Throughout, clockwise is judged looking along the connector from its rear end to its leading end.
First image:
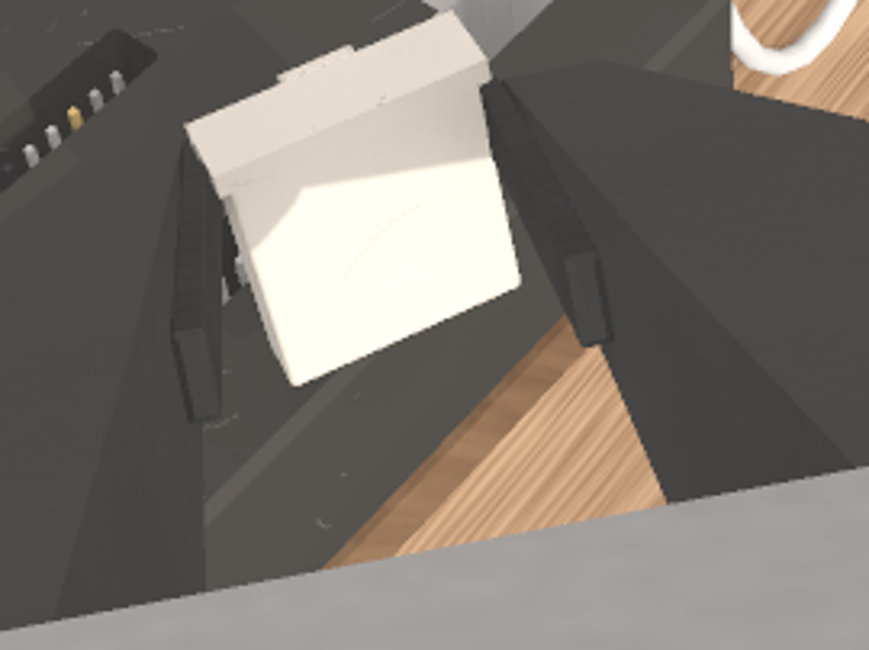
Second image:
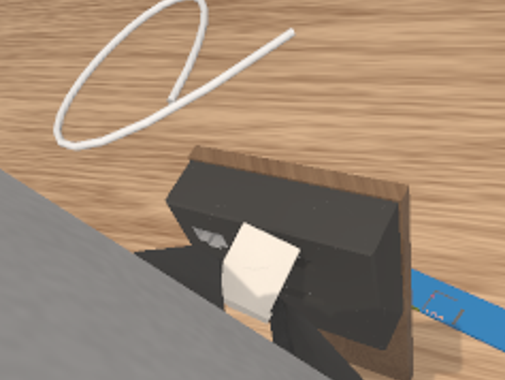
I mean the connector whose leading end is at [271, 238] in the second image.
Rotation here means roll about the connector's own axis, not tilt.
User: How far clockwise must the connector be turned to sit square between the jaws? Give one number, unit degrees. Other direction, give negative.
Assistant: 14.4
